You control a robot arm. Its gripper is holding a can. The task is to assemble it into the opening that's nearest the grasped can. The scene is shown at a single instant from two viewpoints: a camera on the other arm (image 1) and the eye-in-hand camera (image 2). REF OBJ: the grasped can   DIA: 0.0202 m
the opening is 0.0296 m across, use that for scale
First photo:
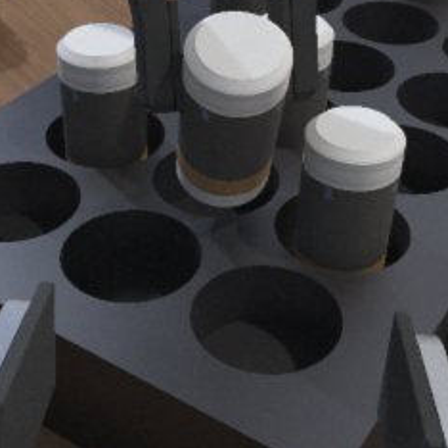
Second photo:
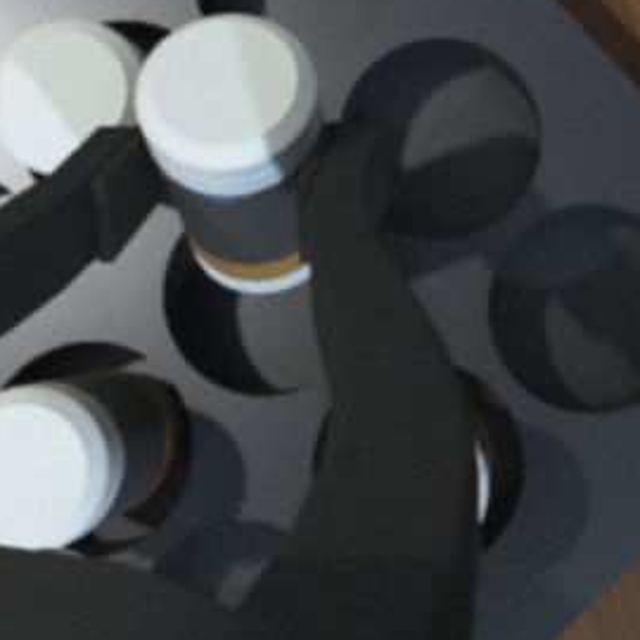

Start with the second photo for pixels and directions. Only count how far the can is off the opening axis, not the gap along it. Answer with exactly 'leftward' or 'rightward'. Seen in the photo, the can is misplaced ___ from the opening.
rightward

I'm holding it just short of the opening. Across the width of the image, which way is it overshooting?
To the right.

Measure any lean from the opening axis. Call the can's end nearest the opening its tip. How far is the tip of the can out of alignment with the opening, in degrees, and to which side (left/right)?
2.4 degrees, left

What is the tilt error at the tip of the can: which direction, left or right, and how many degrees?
Left, 2.4°

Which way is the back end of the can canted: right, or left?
It's canted right.

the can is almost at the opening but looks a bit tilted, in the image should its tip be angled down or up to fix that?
its tip should be angled up.

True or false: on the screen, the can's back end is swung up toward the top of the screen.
True

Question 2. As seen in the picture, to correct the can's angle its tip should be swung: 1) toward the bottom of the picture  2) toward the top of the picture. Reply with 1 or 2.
2

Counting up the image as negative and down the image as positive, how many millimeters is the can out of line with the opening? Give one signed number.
-8 mm

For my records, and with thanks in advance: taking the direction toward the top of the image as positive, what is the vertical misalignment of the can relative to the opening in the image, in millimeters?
+8 mm
